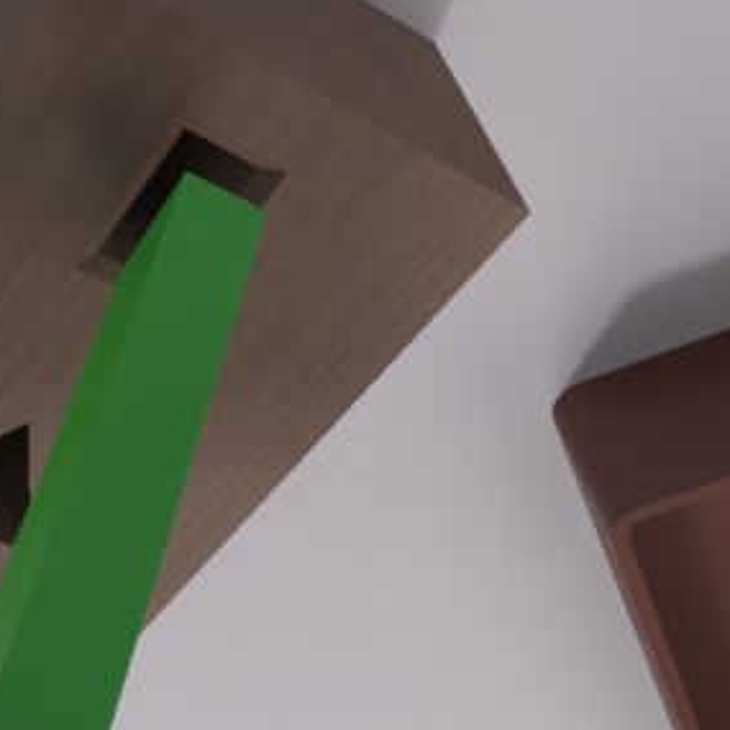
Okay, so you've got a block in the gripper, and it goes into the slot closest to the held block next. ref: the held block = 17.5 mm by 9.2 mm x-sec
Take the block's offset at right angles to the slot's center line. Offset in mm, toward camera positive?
2 mm
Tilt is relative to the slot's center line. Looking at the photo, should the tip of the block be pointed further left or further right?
It should be pointed further left.
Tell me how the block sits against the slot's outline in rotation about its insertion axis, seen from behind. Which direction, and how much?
Counterclockwise, 7 degrees
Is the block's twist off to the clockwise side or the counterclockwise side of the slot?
counterclockwise
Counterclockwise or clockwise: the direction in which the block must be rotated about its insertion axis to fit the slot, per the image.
clockwise
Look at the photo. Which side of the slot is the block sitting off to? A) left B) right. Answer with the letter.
B
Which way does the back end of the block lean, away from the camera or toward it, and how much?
Away from the camera, 9 degrees.
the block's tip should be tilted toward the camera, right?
no
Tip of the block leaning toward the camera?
Yes
